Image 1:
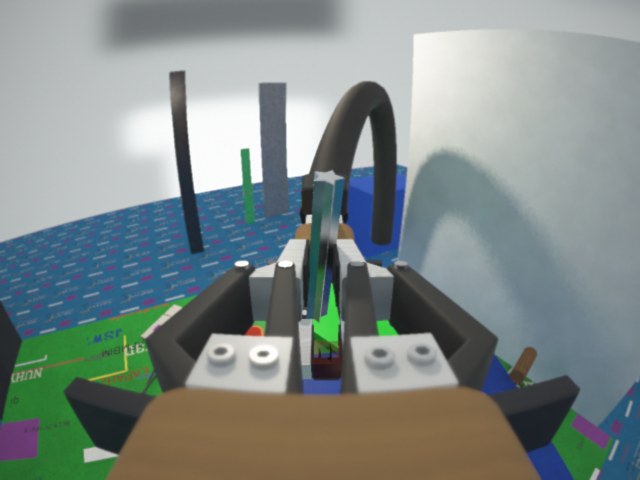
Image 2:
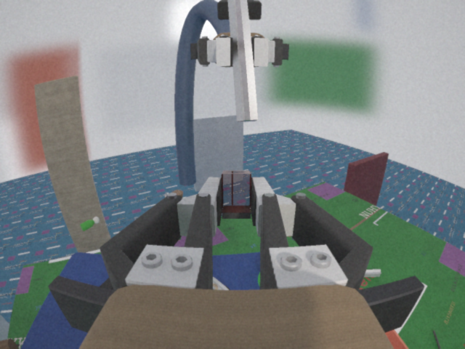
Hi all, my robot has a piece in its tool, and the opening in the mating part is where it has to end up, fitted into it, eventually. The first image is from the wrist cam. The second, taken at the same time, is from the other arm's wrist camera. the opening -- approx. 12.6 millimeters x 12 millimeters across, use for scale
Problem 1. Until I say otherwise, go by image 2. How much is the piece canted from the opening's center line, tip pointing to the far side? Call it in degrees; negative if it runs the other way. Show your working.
If it were straight, the piece would be seen about 96° from end-on
It's seen about 94° from end-on
Its rear end leans 96 - 94 = 2° to the near side, so its tip points to the far side
Answer: +2
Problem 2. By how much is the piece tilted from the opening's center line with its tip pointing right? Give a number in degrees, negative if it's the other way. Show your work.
Tip at x=248, y=121
50 mm back along its center line: x=241, y=39
If it were straight, that would be at x=247, y=40
The difference has a component of 5.8 px left
At about 1.7 px/mm, that's 5.8 / 1.7 = 3.4 mm
Its rear end leans asin(3.4 / 50) = 4° that way, so its tip points right
Answer: +4
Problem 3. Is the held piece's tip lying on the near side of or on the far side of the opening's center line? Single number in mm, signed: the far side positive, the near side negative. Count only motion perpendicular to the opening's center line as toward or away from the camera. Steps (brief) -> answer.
Image 2: tip at x=248, y=121, opening at x=236, y=172
Image 1: tip at x=315, y=314, opening at x=327, y=352
Let g be the gap along the axis, d the offset away from image 2's camera, and s the offset to the right in image 2
s ≈ 6.7 mm
In image 2 it looks 28.5 mm out along the axis: 0.99 g + 0.12 d = 28.5
In image 1 it looks 20.8 mm out along the axis: 0.48 g - 0.88 d - 0.01 s = 20.8
Solving: g = 29.7 mm, d = -7.5 mm
Answer: -7.5
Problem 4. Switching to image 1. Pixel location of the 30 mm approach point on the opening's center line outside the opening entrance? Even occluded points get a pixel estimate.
x=327, y=325
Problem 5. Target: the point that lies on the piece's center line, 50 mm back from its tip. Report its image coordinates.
x=321, y=245
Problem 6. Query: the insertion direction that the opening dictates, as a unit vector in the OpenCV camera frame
[-0.01, 0.76, 0.65]
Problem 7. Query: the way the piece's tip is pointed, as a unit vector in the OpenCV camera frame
[-0.08, 0.78, 0.63]
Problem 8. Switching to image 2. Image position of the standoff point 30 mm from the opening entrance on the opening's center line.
x=236, y=121
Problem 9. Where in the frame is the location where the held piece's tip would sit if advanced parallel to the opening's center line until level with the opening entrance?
x=248, y=173
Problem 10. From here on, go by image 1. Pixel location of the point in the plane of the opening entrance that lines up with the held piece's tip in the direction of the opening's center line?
x=316, y=341
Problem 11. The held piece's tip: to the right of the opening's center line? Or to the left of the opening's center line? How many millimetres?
left, 6.6 mm
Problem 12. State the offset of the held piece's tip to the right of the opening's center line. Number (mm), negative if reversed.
-6.6
